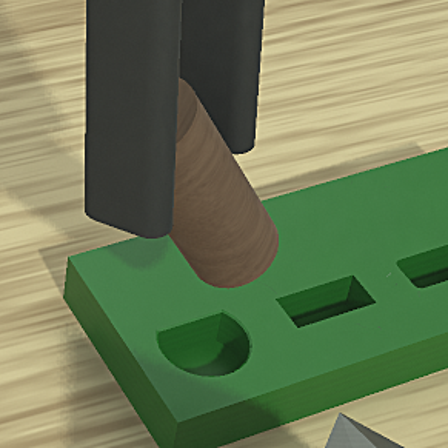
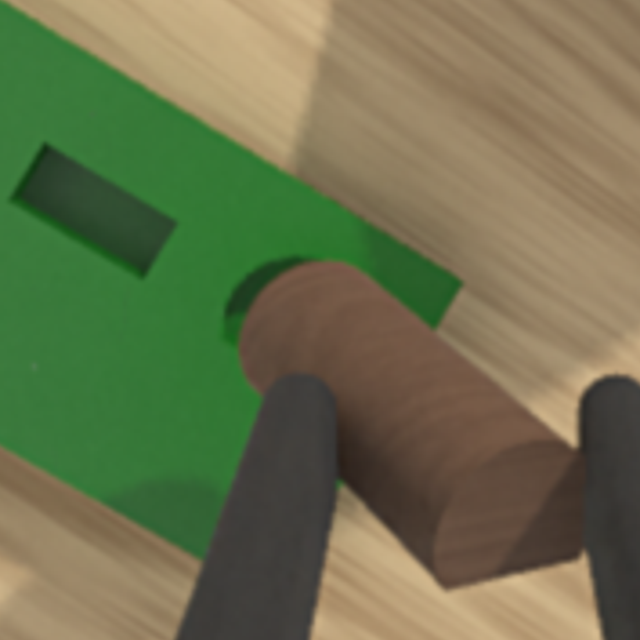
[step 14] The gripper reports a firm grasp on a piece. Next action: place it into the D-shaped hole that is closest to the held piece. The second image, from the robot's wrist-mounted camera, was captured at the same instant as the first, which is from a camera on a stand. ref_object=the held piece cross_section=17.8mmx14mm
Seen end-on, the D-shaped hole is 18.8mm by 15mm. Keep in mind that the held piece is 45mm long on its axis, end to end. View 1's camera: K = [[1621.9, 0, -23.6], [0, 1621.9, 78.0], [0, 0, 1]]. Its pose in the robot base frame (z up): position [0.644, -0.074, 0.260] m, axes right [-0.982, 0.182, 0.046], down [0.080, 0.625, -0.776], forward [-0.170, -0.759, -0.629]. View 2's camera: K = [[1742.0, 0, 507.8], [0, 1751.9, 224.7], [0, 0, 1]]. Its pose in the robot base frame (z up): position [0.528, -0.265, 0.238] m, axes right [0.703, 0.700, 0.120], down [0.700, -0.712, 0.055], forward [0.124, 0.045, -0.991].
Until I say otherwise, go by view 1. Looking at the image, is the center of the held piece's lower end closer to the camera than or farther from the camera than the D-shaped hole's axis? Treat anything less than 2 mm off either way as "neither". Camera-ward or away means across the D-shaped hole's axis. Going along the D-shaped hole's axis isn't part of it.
closer
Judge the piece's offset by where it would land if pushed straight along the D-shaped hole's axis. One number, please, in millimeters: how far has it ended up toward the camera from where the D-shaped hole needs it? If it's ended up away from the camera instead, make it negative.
+3 mm
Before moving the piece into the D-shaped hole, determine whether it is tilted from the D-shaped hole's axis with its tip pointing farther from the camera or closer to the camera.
farther
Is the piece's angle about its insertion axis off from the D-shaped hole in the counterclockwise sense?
Yes.
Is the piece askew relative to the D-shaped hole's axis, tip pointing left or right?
right
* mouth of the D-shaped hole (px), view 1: (204, 339)
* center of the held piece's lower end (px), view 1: (234, 247)
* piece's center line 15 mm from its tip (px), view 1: (207, 206)
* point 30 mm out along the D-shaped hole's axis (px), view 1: (224, 234)
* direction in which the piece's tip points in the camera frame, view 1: [0.44, 0.58, 0.69]
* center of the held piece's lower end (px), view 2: (313, 335)
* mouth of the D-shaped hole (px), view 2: (295, 331)
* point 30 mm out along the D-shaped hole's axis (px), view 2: (294, 362)
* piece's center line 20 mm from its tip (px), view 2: (395, 412)
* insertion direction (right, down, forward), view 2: [-0.12, -0.06, 0.99]
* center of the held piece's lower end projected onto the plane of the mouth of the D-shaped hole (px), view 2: (311, 307)
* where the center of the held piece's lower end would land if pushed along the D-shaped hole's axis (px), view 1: (212, 352)
